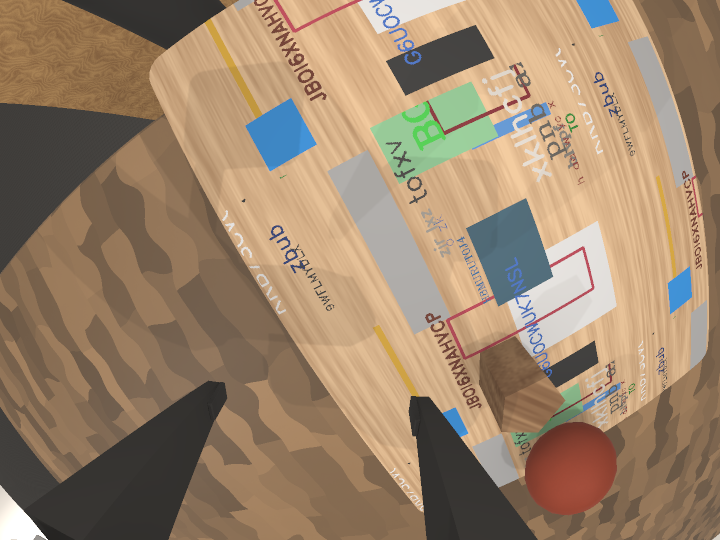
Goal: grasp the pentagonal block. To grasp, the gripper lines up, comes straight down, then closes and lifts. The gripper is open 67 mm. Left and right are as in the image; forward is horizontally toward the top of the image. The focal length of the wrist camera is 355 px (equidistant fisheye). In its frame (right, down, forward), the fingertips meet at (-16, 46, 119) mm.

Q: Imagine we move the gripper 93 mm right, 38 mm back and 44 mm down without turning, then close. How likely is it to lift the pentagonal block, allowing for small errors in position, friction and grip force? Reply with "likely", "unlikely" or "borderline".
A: likely

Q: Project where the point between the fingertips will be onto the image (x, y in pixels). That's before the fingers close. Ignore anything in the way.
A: (505, 400)
